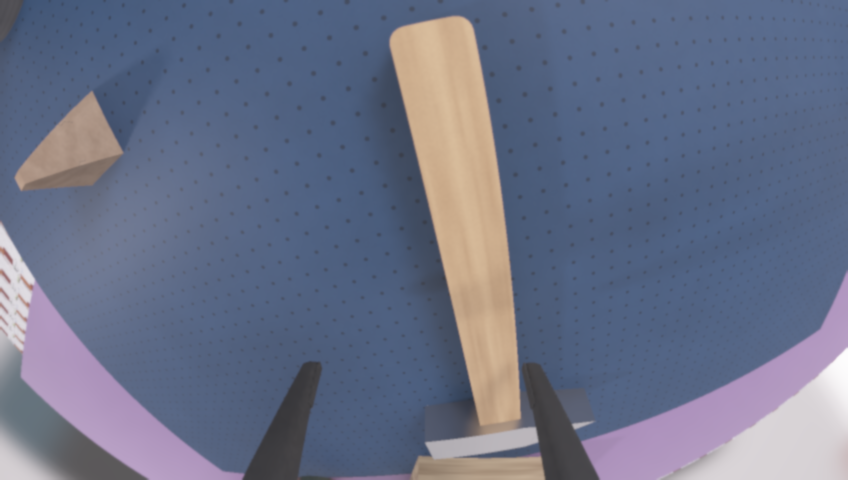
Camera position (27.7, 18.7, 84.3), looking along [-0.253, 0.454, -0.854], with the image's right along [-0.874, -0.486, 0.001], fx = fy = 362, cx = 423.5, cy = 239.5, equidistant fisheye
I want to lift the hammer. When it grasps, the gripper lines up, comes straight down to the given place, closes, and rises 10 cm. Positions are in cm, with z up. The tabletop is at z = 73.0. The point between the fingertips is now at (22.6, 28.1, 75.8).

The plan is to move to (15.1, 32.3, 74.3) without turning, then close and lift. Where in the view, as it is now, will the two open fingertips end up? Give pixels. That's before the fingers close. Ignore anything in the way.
(435, 428) and (567, 419)

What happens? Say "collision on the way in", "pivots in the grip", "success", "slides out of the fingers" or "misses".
collision on the way in

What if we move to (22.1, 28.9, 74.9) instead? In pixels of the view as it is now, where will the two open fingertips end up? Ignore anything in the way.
(331, 363) and (515, 363)

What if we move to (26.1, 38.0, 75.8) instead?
(218, 426) and (344, 445)
